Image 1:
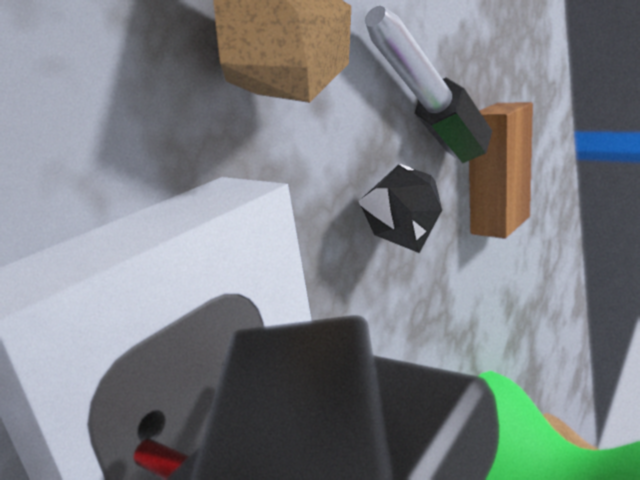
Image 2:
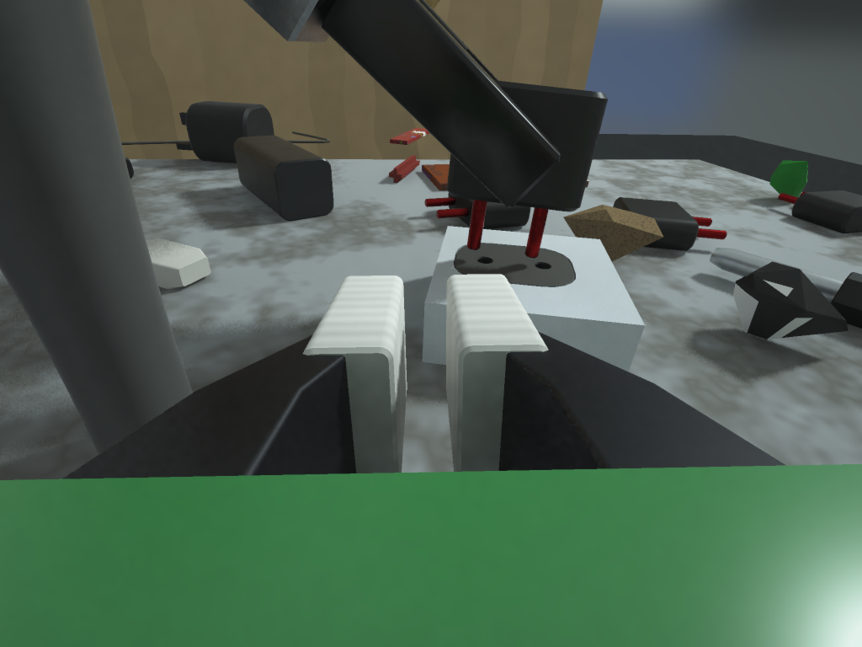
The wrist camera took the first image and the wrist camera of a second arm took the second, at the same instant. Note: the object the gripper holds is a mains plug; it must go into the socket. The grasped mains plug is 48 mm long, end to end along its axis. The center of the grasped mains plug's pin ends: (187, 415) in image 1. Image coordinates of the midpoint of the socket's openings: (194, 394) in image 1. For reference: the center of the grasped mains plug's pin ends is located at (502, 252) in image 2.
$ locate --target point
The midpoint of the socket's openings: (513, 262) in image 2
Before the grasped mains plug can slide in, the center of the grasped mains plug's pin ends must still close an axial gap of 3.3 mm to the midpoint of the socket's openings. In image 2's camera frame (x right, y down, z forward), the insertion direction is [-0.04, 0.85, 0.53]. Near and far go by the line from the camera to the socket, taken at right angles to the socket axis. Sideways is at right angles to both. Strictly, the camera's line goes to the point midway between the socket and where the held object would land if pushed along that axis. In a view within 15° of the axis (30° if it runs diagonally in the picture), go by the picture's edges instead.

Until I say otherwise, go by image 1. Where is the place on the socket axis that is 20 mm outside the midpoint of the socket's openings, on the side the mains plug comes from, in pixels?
(272, 433)

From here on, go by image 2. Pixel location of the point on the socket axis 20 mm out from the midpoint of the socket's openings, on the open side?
(523, 202)

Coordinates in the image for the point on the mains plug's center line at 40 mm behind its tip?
(526, 117)

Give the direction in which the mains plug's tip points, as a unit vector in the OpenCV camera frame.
[-0.10, 0.88, 0.46]

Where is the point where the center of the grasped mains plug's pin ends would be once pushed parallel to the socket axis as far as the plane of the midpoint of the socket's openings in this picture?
(500, 261)

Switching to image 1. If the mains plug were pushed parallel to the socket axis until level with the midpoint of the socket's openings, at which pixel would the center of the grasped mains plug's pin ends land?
(176, 408)

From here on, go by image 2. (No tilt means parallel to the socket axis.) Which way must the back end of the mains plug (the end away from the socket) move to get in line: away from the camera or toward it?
Toward it

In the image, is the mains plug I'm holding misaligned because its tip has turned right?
No

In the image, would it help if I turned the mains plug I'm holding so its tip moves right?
Yes
